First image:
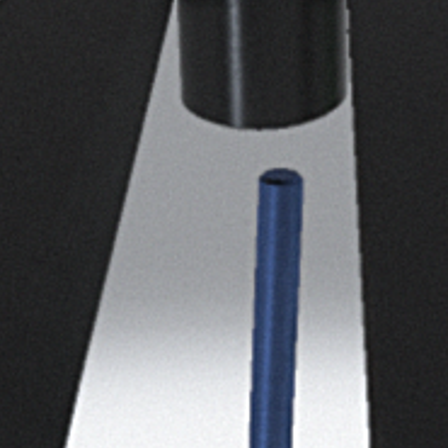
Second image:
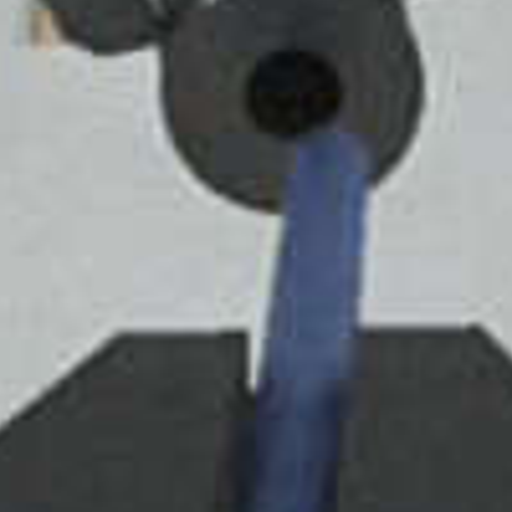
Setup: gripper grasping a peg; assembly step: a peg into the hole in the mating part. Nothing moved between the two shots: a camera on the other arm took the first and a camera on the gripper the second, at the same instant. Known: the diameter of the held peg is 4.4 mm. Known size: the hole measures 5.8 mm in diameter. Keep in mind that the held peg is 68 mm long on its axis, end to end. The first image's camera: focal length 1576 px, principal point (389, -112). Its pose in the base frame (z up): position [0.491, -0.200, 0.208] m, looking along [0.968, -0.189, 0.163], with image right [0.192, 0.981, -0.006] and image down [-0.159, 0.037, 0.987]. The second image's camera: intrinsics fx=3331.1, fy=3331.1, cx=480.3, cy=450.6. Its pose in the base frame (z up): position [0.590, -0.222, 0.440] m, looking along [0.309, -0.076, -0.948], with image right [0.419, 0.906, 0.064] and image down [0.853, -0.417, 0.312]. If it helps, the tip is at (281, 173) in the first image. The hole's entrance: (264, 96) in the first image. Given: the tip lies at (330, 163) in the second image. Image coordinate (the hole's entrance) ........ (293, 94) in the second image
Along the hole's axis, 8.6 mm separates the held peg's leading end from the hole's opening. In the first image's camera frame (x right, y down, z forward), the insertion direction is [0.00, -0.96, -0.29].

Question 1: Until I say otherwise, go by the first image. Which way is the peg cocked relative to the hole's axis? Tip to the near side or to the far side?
Far side
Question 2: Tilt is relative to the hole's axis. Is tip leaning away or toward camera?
away
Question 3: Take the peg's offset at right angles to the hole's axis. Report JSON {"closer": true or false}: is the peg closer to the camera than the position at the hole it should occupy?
{"closer": false}
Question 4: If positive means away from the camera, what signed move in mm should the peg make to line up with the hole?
-1.3 mm
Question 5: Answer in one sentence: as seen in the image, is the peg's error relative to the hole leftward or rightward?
Its error is rightward.
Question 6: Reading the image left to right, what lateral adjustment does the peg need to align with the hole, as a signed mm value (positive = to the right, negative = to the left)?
-1.4 mm
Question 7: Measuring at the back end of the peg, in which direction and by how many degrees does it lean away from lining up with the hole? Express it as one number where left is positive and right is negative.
+4°
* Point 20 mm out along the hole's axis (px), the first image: (269, 288)
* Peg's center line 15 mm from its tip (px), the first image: (275, 323)
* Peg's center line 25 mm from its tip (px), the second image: (317, 280)
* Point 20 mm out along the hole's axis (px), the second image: (313, 220)
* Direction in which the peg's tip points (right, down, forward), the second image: [-0.02, -0.31, 0.95]
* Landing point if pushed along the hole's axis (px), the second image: (321, 112)
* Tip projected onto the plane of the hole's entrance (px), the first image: (279, 90)
